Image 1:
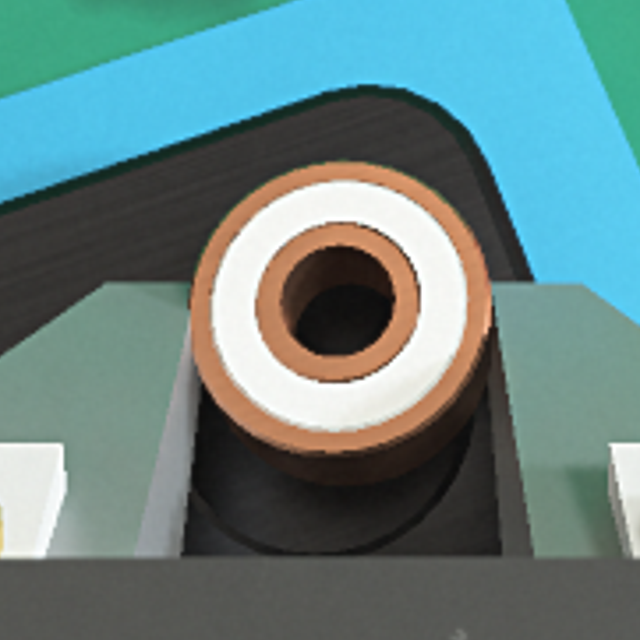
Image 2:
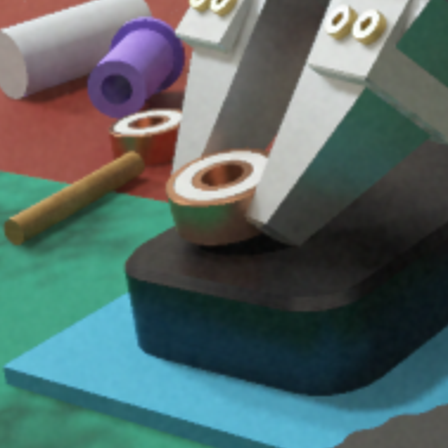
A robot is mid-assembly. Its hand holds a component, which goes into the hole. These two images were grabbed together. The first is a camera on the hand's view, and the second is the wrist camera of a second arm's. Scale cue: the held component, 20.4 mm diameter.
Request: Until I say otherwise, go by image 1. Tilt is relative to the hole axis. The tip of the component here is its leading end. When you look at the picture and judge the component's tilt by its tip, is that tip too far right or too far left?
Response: The tip is too far right.
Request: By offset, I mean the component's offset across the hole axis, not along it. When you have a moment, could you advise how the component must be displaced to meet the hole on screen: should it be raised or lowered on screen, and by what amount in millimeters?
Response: Lowered, 3 mm
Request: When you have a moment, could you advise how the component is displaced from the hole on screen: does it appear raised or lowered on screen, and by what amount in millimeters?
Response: Raised, 3 mm
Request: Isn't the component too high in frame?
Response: Yes
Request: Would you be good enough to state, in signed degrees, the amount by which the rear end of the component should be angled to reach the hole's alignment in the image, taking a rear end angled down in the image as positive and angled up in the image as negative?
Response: +6.9°
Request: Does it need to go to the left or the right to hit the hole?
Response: left
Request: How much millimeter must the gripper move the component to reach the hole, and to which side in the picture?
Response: 2 mm to the left
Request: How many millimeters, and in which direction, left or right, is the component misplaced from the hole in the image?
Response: 2 mm, right
